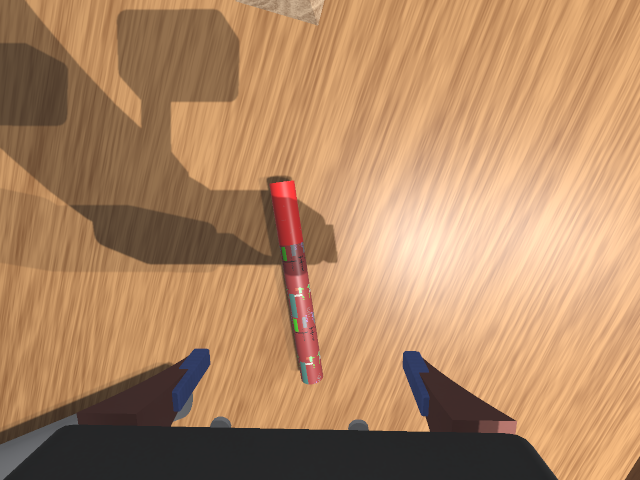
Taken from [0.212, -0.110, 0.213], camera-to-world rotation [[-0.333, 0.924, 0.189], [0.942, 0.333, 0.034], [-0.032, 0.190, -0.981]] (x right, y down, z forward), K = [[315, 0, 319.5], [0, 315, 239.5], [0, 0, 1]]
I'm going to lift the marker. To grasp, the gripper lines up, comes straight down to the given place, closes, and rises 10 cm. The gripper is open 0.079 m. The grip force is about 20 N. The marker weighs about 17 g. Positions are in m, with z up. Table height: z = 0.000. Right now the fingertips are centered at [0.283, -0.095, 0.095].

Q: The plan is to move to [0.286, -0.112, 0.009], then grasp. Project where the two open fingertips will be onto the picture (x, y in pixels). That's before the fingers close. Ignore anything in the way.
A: [233, 282] and [349, 283]

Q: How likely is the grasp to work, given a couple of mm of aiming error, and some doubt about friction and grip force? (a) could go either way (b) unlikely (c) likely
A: a
